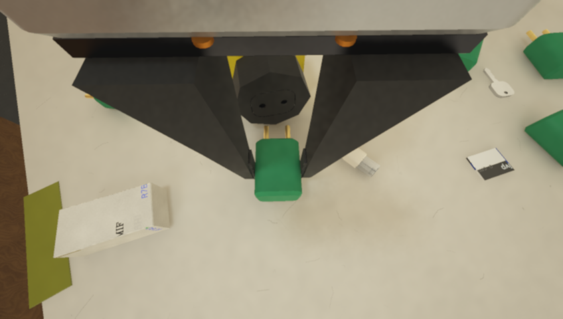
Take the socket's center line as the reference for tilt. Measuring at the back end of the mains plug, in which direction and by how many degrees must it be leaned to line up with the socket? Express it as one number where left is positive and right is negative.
-9°
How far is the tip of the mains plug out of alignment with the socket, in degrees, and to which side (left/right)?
9 degrees, right
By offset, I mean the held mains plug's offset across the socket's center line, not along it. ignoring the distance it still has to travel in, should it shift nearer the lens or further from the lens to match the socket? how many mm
nearer the lens, 13.7 mm
